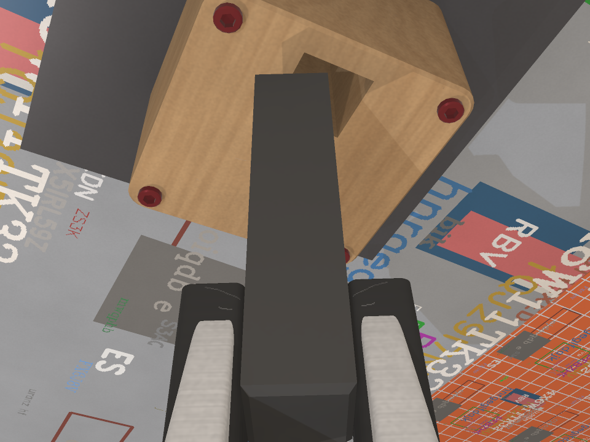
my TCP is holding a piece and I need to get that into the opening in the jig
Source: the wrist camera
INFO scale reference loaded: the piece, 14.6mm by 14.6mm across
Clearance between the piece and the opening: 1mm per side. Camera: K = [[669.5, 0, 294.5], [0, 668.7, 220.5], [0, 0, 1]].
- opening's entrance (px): (321, 97)
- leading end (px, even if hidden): (292, 101)
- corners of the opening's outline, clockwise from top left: (304, 52), (374, 81), (337, 137), (271, 112)
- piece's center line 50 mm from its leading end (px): (296, 284)
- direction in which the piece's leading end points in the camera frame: [-0.02, -0.70, 0.71]
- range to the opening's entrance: 14.9 cm
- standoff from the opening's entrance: 6 mm
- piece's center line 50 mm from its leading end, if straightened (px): (297, 284)
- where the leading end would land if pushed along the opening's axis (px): (291, 86)

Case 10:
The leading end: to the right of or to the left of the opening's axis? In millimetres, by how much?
left, 6 mm

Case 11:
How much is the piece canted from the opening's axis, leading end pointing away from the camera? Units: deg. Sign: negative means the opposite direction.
0

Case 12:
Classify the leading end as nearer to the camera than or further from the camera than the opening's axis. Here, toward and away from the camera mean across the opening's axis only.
nearer

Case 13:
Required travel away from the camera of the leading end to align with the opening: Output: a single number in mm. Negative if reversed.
3

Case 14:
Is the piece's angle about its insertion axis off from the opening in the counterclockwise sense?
Yes.

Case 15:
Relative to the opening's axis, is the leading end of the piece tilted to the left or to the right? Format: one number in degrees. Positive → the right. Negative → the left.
0
